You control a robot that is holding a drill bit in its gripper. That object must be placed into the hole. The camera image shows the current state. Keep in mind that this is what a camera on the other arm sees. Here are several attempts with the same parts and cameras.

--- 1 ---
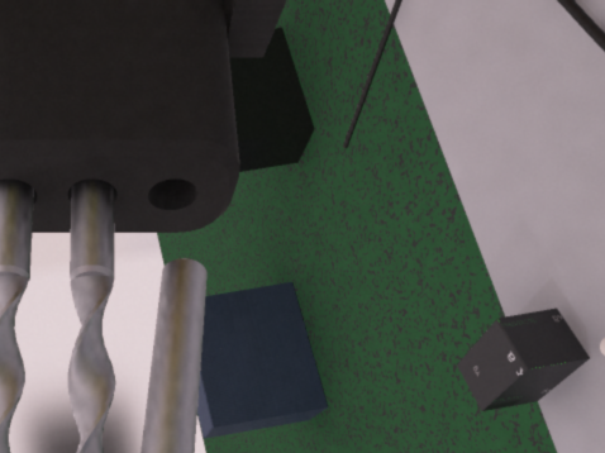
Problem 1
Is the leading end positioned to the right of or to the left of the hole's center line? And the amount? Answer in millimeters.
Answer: right, 1.1 mm

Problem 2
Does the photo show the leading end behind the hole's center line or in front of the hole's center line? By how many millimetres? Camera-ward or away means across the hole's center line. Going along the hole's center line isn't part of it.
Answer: behind, 1.1 mm

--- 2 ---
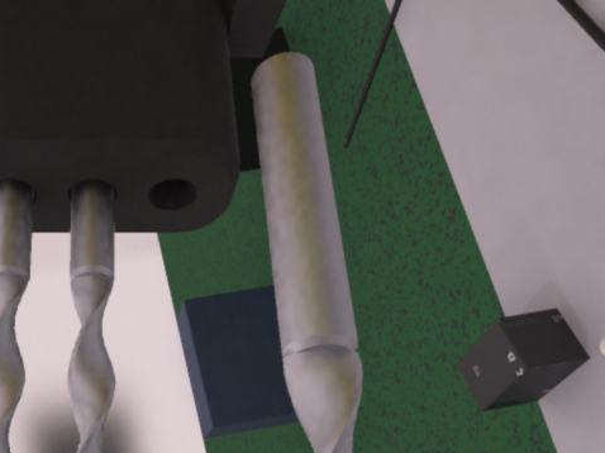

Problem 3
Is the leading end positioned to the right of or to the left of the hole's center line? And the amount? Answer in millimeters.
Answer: right, 14.3 mm

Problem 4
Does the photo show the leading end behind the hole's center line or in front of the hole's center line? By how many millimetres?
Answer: in front, 23.9 mm

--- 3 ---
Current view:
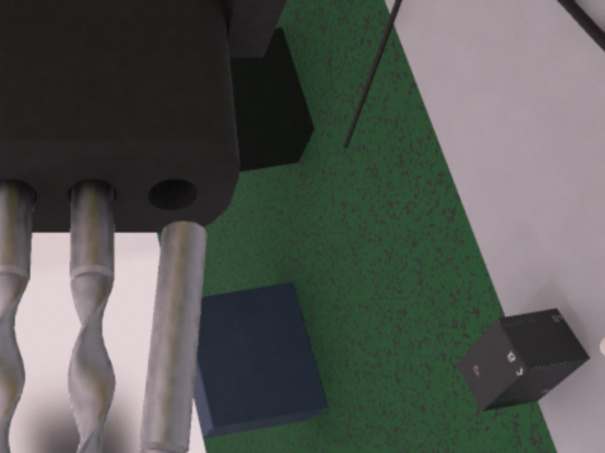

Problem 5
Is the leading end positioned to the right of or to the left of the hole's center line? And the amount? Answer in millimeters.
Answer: right, 1.5 mm

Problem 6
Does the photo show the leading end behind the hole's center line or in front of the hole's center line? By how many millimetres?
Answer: in front, 1.0 mm

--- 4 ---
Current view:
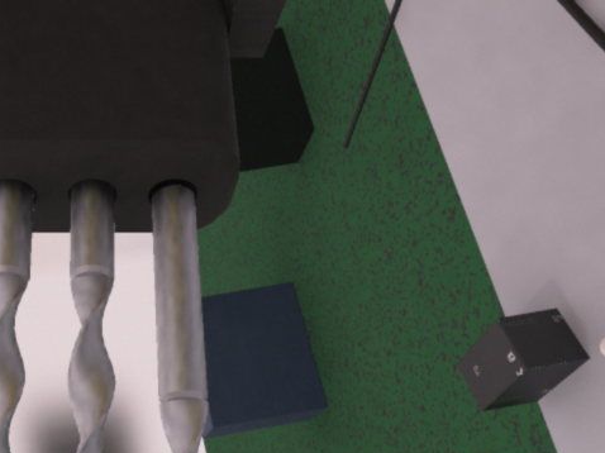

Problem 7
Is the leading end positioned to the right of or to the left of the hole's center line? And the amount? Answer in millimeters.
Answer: 0.0 mm

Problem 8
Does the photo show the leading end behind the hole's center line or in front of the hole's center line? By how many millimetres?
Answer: 0.0 mm
